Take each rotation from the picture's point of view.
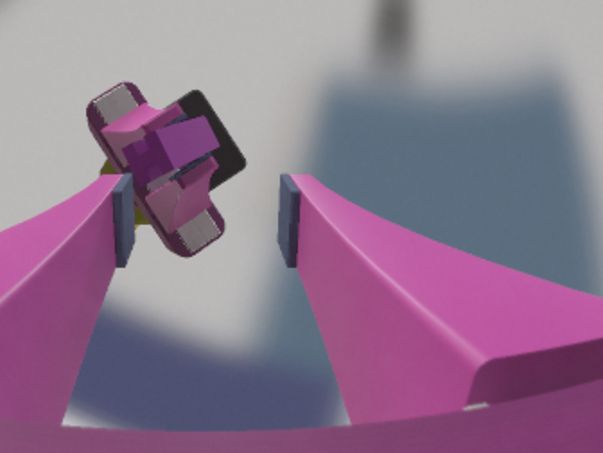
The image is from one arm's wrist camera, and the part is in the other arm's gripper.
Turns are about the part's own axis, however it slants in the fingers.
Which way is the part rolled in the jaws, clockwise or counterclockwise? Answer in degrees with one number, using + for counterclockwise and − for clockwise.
-6

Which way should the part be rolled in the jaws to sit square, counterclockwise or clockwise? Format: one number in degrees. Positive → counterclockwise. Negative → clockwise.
+6
